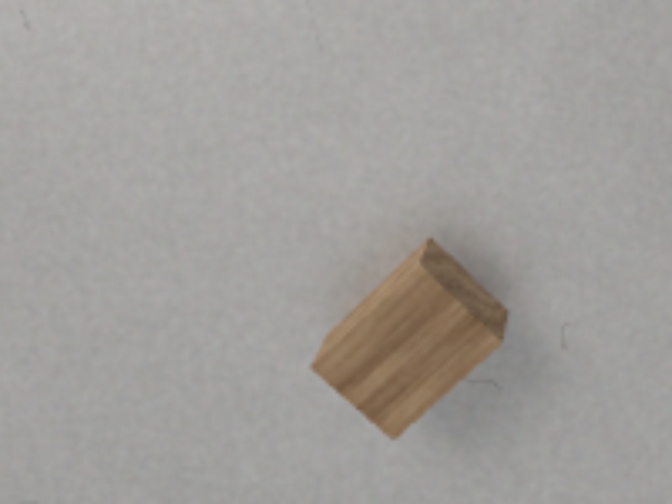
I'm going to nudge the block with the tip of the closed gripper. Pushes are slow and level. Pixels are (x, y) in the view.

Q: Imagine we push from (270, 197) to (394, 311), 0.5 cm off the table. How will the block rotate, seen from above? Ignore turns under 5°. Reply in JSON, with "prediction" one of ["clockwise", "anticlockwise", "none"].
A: {"prediction": "none"}
